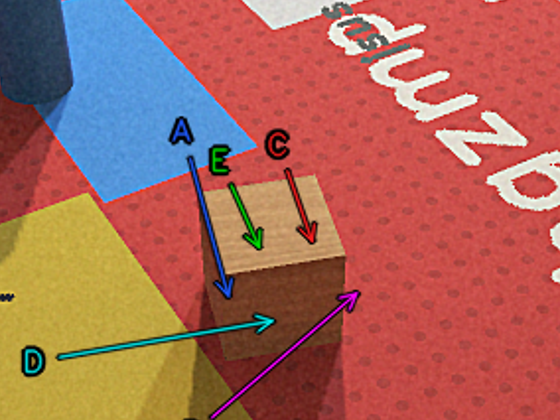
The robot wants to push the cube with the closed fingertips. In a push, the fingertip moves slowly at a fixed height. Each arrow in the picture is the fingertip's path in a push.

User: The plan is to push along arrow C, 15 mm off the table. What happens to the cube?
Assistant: It slides, and turns clockwise by about 35° (seen from above).
